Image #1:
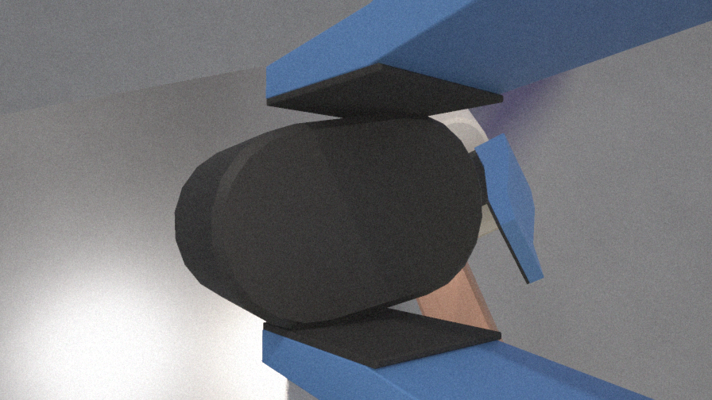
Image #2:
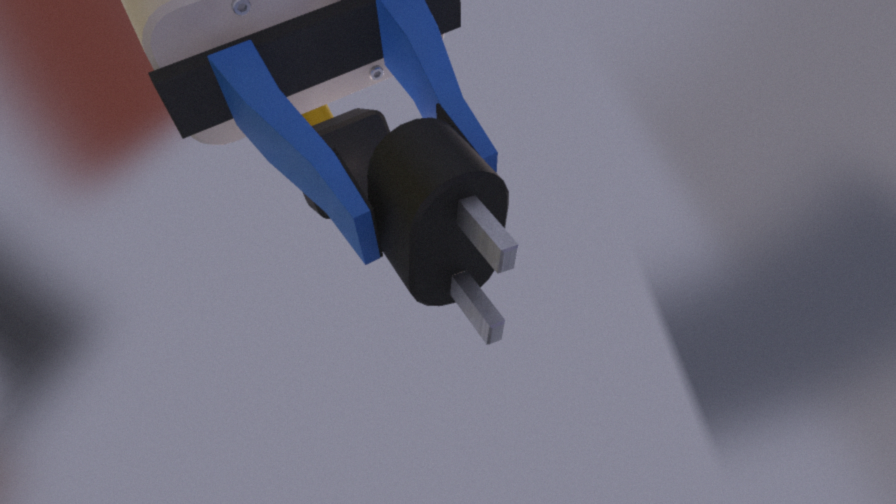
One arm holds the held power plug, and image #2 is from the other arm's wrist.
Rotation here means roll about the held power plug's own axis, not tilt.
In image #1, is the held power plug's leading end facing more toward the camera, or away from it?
away

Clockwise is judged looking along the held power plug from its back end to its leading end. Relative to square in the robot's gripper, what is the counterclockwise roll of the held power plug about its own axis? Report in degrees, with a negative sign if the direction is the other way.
11
